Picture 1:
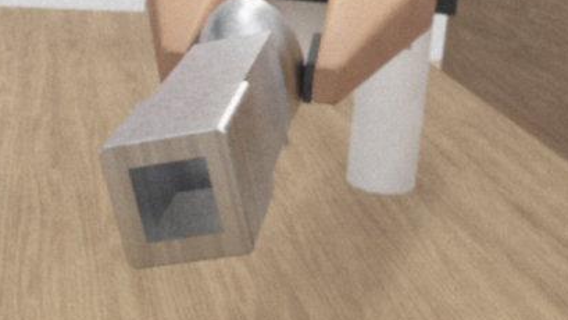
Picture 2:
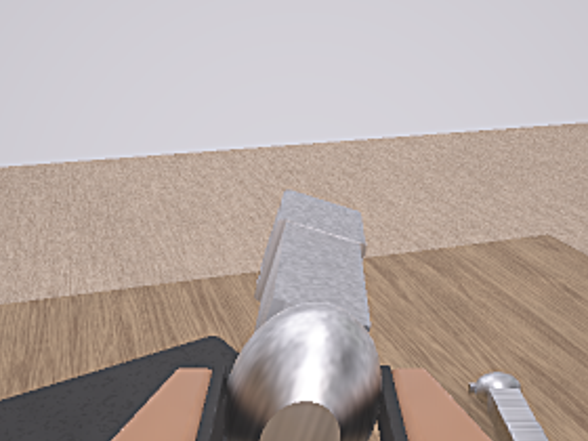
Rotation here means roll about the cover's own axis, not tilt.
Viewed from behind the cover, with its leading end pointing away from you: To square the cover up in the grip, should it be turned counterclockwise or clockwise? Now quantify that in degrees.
counterclockwise, 18 deg

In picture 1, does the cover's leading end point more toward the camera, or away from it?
toward

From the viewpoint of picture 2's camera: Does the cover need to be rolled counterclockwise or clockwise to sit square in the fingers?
counterclockwise

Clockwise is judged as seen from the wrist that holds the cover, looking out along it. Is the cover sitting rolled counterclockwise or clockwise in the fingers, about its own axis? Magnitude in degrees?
clockwise, 18 deg

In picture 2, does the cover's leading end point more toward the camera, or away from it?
away
